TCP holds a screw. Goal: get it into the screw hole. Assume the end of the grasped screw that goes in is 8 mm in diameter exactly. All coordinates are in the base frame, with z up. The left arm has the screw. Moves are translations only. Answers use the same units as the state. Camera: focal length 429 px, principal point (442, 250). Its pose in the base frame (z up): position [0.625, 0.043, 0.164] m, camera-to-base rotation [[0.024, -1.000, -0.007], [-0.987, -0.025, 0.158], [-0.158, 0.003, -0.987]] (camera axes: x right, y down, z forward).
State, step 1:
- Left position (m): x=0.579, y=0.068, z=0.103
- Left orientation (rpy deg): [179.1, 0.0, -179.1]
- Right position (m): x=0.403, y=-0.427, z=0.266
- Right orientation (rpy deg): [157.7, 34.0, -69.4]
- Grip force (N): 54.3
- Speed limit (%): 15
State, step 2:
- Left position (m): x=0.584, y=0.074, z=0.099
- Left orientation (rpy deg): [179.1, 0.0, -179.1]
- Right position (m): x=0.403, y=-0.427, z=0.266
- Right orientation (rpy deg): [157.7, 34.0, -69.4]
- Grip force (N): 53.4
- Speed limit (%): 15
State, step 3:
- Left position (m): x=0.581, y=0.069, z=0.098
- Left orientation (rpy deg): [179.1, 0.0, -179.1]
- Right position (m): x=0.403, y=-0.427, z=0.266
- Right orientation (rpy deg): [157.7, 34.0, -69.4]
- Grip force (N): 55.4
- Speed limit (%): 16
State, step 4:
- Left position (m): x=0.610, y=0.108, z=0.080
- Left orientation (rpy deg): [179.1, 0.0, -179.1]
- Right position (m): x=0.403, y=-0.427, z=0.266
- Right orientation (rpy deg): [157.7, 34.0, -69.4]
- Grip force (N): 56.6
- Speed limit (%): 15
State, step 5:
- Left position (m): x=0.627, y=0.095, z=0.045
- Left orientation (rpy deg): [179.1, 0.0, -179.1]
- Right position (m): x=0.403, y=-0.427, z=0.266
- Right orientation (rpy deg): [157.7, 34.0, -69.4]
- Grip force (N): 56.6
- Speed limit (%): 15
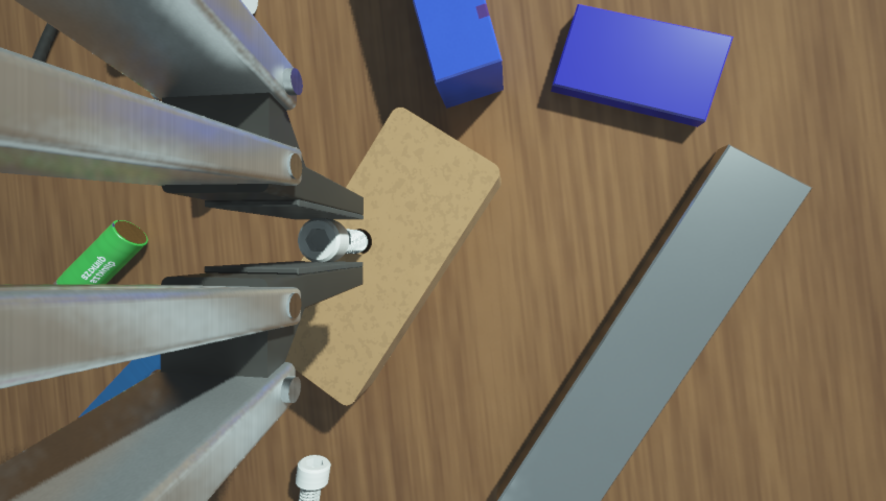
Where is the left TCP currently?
x=0.627, y=0.095, z=0.045
